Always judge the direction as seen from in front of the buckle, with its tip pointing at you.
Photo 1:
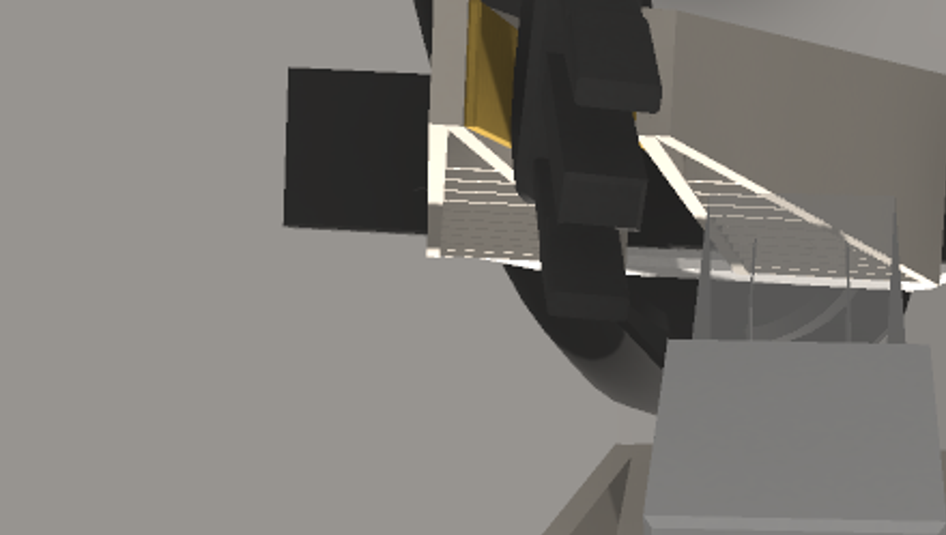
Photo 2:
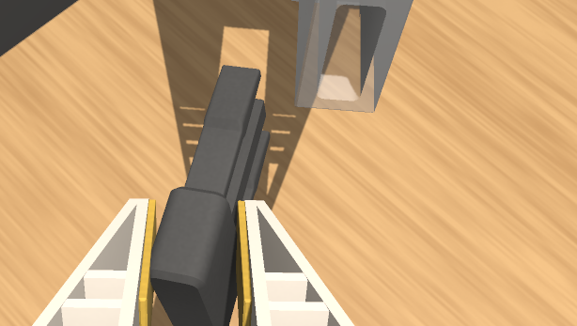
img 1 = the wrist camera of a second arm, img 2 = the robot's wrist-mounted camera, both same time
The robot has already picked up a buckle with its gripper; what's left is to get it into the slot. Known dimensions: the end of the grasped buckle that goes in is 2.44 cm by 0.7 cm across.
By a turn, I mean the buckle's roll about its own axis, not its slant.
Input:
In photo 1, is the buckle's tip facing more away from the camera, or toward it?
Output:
toward
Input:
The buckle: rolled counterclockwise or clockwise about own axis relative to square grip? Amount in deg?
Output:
10° clockwise
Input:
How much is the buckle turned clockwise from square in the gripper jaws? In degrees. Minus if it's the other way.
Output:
+10
